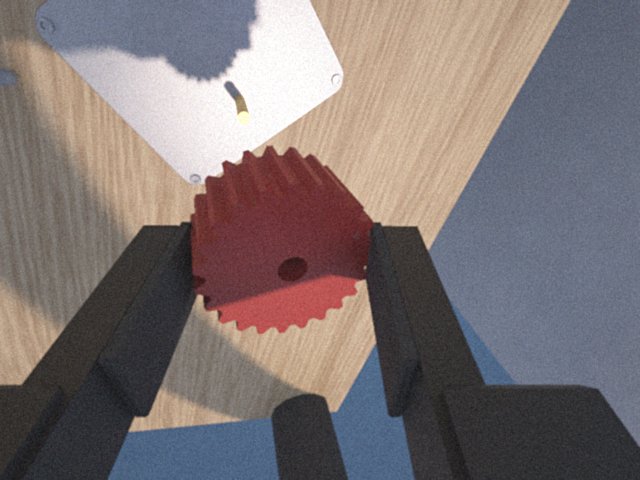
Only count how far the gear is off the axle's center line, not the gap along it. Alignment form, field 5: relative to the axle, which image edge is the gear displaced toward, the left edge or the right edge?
Right edge
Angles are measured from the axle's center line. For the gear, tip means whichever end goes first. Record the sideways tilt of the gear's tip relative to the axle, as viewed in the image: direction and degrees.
Left, 5°
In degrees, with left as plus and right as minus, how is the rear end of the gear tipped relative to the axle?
-5°
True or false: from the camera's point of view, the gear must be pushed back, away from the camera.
True
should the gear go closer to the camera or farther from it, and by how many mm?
farther from the camera, 1.0 mm
